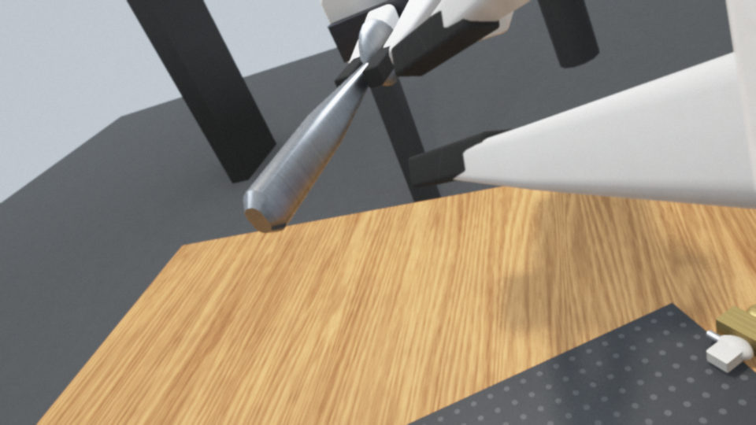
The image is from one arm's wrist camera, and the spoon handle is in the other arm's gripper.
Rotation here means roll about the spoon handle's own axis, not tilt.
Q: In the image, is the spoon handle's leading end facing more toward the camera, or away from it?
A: toward
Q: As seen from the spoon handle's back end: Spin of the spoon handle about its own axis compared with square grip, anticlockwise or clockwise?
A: clockwise
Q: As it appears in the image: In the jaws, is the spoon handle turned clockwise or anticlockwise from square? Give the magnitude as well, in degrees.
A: anticlockwise, 8°
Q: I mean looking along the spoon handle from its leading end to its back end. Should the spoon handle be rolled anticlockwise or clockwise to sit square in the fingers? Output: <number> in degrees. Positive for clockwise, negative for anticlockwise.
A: 8
